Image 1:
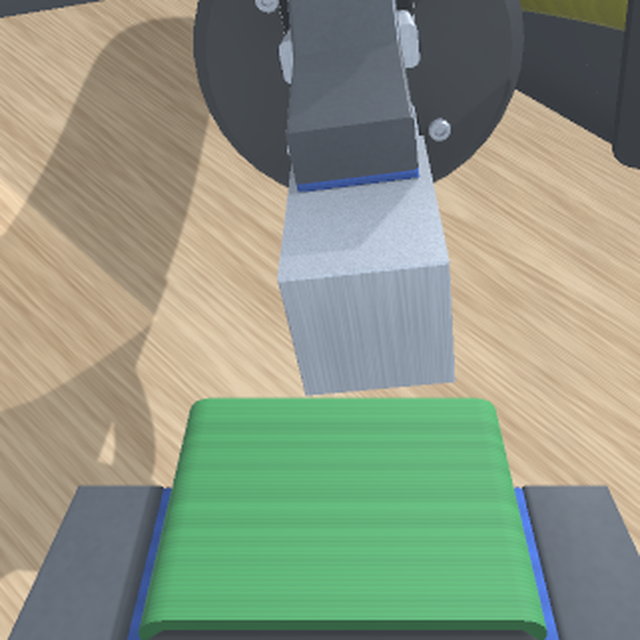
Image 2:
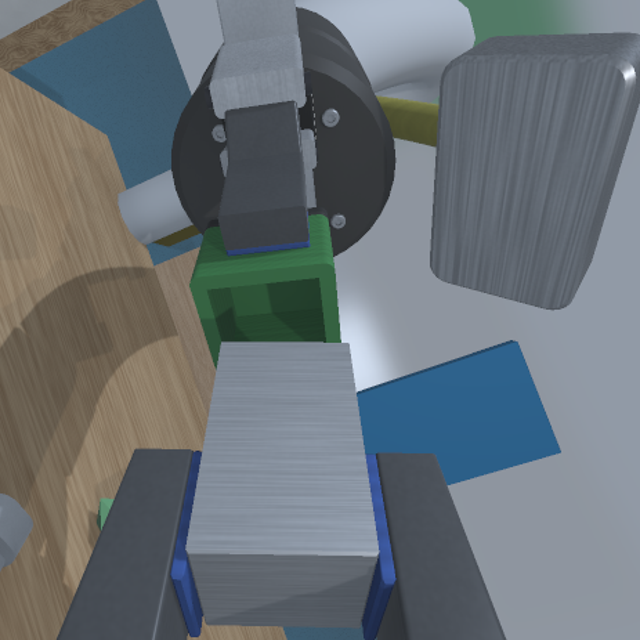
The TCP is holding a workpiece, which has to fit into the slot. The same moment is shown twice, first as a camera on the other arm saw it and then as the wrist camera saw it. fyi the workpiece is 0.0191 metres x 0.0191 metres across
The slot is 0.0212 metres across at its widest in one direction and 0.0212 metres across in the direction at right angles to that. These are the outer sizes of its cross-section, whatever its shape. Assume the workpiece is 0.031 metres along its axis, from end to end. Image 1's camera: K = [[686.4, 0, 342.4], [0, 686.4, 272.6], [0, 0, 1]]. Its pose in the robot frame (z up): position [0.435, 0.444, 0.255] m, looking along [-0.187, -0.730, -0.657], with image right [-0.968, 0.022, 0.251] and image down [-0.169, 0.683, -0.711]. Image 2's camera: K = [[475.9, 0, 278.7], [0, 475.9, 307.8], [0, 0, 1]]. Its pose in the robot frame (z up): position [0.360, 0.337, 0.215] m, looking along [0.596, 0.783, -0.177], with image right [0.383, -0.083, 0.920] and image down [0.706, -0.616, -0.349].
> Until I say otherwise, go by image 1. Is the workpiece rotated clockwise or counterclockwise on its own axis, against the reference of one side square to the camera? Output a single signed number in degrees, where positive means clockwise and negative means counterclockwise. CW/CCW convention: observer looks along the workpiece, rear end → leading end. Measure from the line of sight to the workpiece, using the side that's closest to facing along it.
+4.1

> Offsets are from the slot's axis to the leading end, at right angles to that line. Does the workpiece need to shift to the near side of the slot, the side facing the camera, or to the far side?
far

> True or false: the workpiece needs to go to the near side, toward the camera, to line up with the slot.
False

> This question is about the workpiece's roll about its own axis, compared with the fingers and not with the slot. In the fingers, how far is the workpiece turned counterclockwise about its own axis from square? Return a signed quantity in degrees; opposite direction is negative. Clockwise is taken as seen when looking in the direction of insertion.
+0.6

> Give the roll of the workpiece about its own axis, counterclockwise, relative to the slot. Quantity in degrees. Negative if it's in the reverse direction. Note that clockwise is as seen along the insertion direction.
-7.6
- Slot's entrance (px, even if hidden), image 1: [342, 492]
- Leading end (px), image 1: [371, 335]
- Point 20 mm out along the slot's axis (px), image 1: [342, 351]
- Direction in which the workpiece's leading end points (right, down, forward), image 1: [0.00, 0.61, -0.80]
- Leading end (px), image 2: [285, 385]
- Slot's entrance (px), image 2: [270, 327]
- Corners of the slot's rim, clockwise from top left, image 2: [206, 289], [319, 277], [328, 360], [229, 369]
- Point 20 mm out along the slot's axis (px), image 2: [266, 405]
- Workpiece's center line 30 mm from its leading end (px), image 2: [282, 583]
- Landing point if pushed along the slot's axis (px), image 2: [286, 312]
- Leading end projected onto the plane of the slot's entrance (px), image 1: [378, 470]

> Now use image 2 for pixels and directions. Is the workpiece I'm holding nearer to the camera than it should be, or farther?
It's nearer than it should be.
